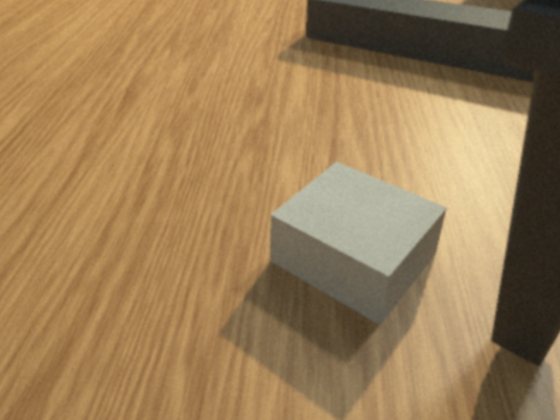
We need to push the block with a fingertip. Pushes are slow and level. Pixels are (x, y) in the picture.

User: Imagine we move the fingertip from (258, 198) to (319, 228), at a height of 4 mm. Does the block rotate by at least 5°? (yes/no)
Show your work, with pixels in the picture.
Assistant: In the picture, it goes mostly right.
The center of mass is at (356, 234). Projected to the push's height, it's at (354, 246).
The push's line passes through the center of mass.
Pushing right, through the center of mass, slides it with almost no turn.
Answer: no
